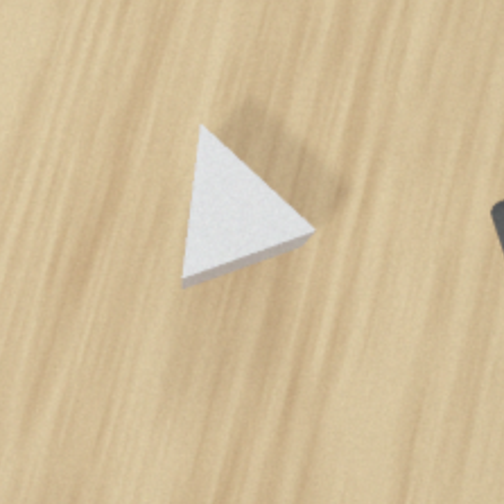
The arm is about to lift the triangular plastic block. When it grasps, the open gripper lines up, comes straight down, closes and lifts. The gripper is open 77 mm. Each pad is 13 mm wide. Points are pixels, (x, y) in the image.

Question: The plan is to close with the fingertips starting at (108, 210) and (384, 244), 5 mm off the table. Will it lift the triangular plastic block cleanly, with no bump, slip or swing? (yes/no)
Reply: yes
